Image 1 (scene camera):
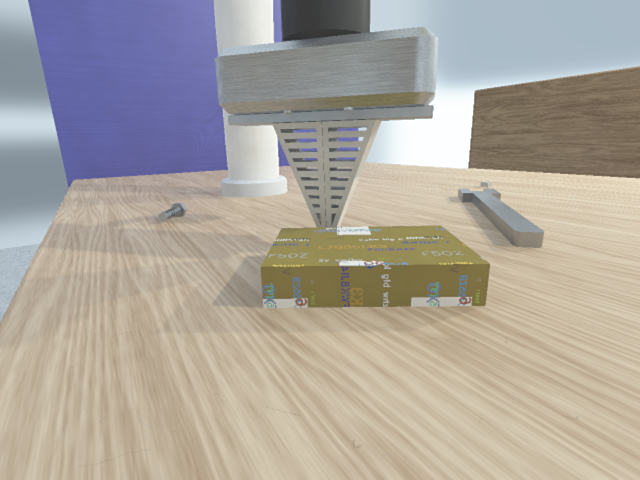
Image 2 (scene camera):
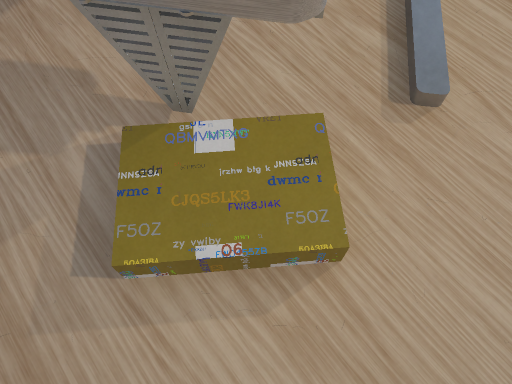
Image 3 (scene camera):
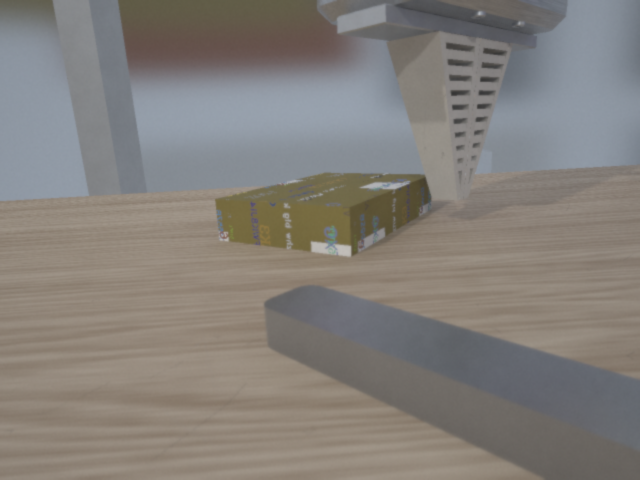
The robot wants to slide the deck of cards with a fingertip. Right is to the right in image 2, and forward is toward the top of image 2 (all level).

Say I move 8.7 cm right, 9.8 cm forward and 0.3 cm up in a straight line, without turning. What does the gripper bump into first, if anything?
Nothing
